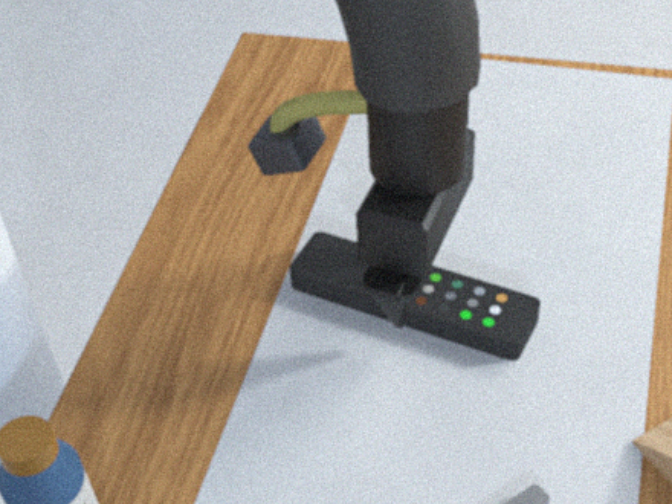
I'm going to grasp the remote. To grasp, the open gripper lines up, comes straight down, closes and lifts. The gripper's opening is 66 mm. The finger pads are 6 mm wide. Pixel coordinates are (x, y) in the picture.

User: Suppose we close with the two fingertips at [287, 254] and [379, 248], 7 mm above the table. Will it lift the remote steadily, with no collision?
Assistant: No.
